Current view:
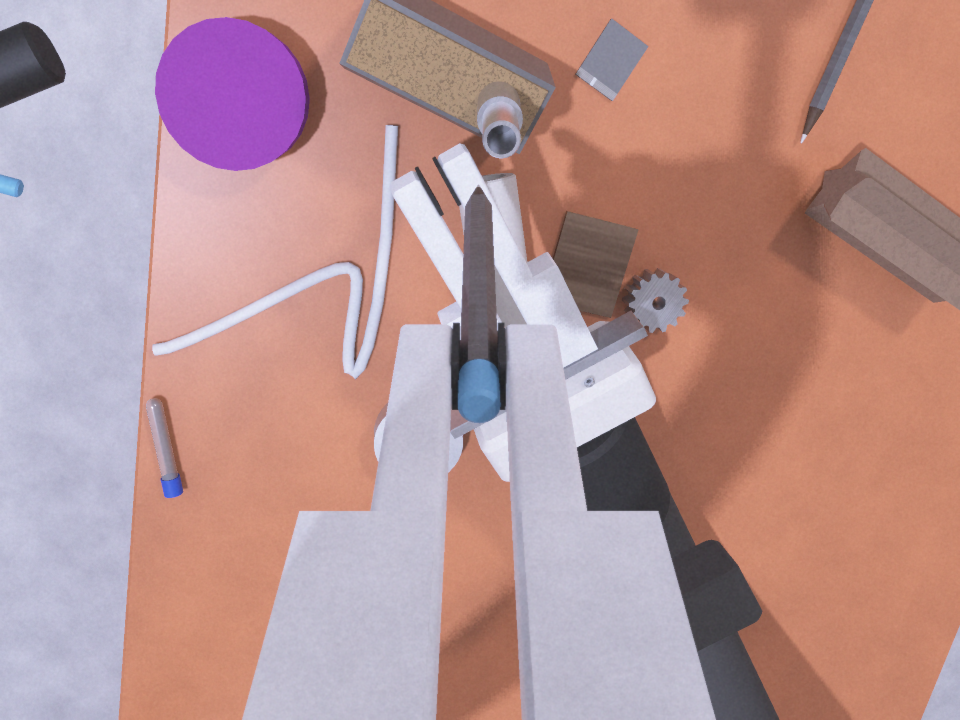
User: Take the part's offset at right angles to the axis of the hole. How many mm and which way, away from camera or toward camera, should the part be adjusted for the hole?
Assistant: 8.3 mm toward the camera.
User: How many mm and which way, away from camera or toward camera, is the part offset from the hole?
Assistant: 8.3 mm away from the camera.
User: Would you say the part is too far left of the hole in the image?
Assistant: Yes
